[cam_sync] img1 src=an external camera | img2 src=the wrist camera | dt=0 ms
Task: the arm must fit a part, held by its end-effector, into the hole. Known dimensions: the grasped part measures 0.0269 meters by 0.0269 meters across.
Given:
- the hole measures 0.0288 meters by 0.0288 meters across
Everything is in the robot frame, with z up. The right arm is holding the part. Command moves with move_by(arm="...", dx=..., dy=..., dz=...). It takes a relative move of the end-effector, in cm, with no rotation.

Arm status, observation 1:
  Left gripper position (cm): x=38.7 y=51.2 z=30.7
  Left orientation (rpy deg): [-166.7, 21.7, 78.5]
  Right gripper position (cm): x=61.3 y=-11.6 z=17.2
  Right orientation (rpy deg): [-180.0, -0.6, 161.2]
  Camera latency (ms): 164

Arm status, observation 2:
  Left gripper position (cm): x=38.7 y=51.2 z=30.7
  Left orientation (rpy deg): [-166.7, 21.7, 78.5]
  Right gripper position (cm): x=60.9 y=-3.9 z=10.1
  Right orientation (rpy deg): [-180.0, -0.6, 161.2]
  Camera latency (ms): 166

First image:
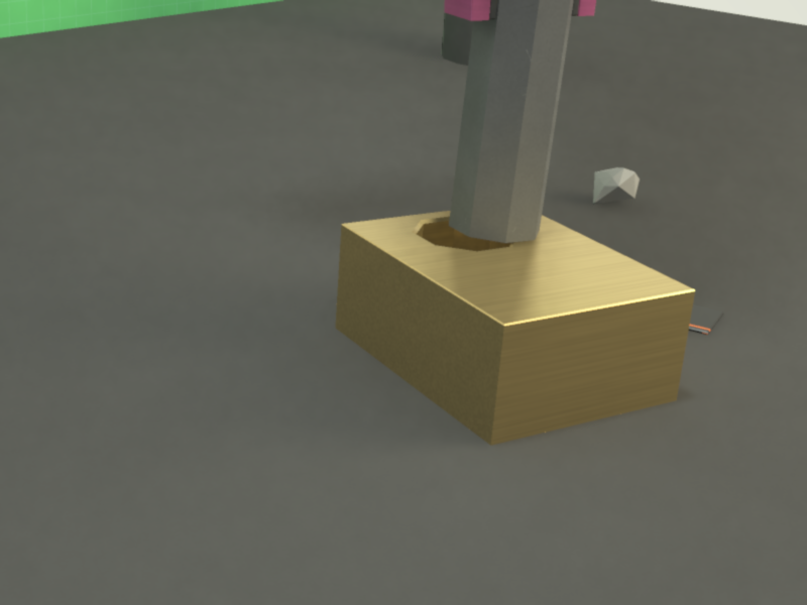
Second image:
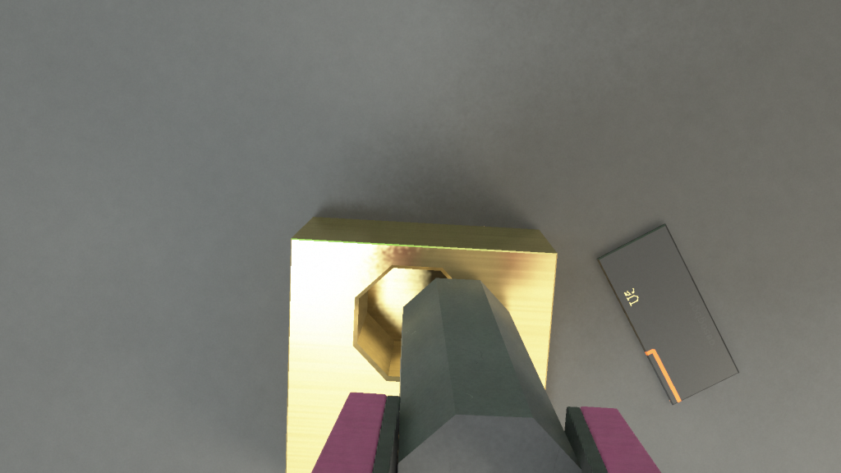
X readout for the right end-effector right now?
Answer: 60.9 cm
